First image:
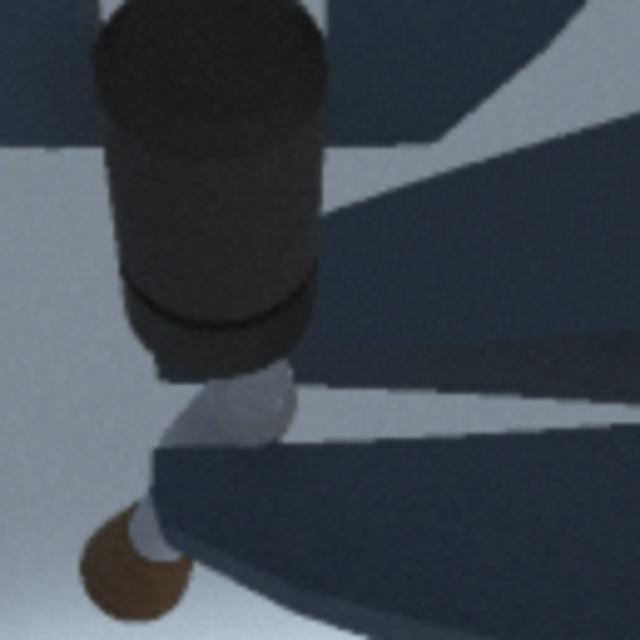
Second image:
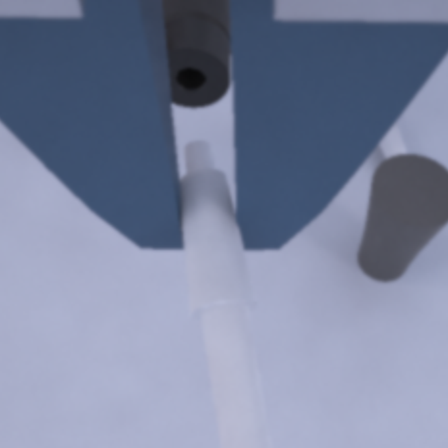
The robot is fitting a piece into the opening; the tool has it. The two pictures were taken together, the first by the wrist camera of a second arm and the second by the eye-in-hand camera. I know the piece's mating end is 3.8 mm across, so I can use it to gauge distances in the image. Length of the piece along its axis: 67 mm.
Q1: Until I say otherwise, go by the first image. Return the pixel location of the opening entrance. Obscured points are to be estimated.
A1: x=219, y=293
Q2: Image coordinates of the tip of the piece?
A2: x=266, y=378
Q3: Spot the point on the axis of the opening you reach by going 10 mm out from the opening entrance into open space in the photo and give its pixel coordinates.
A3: x=222, y=370
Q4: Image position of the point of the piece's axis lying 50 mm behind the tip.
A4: x=159, y=533
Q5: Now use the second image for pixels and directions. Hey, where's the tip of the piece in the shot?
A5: x=197, y=147
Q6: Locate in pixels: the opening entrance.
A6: x=190, y=79
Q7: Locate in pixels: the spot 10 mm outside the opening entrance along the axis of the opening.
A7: x=188, y=135
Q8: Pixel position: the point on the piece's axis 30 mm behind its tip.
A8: x=233, y=369
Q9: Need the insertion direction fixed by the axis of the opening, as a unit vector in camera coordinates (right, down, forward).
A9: [0.00, -0.92, 0.39]
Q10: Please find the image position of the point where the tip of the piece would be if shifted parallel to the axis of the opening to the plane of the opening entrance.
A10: x=200, y=64
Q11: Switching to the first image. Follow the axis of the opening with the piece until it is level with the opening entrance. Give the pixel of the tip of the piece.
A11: x=267, y=271
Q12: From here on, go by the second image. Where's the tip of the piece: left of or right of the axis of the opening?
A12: right
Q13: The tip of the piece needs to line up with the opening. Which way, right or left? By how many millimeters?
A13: left, 1.3 mm
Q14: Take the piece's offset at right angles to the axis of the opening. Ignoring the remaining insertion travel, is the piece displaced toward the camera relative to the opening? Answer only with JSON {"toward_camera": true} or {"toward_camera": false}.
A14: {"toward_camera": true}
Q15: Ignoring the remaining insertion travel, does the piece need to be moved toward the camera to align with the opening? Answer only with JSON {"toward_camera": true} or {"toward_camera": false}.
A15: {"toward_camera": false}
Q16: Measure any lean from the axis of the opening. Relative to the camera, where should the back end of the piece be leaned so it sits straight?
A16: Toward the camera
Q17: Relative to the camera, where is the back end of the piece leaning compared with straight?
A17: Away from the camera
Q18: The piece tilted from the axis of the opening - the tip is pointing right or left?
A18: left
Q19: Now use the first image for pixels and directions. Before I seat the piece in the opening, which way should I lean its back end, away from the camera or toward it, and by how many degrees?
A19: Toward the camera, by 10.0 degrees.
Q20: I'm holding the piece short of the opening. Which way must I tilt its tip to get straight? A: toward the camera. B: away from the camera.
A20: B
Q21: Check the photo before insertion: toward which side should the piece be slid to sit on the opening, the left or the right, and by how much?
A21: The left, 2.8 mm
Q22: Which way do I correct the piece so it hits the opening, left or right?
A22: left
